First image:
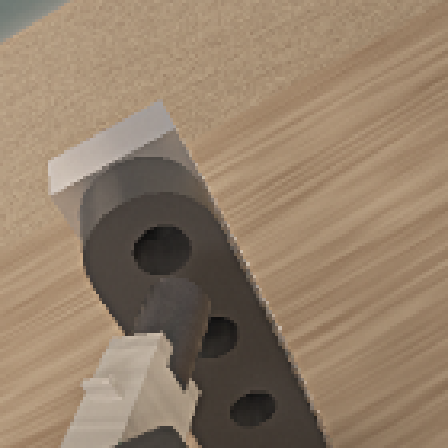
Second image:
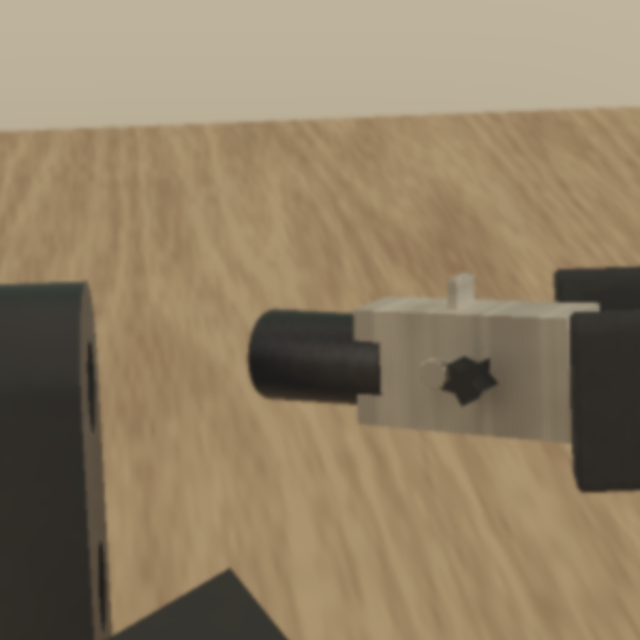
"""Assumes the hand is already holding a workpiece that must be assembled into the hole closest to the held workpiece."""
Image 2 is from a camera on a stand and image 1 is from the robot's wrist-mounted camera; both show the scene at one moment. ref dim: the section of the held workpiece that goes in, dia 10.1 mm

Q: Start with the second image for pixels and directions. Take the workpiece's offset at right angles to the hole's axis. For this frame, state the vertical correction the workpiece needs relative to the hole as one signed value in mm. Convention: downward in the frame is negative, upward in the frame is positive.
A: -3.0 mm

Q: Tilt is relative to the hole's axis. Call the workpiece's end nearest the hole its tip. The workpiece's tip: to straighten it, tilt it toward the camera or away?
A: Toward, by 26°.

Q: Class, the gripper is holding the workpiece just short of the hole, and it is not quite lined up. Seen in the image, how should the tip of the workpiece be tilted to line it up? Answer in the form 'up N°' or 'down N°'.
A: down 5°

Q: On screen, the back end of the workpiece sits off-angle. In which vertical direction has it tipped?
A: Down
